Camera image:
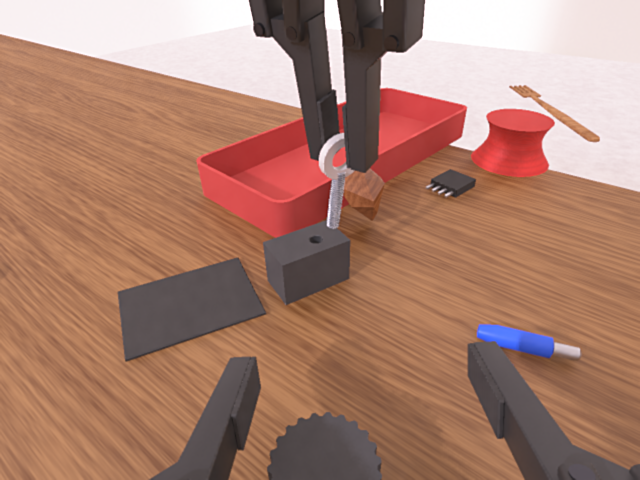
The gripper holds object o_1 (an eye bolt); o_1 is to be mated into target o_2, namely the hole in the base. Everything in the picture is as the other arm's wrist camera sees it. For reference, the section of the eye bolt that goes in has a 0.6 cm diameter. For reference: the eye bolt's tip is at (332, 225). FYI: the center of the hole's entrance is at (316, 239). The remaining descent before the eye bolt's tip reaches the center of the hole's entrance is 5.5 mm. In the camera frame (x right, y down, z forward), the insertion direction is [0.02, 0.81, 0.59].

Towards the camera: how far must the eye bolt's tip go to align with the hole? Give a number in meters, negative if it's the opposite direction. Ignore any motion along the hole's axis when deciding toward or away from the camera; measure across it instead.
0.0038
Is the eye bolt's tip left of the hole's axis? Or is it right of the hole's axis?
right
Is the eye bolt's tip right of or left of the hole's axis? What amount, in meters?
right, 0.0083 m
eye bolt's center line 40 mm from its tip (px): (342, 150)
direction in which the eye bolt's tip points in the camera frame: [-0.08, 0.78, 0.62]
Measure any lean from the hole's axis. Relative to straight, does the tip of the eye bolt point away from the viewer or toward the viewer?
away
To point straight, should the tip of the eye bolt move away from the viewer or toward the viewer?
toward
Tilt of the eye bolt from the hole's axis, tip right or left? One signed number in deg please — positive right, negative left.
-6
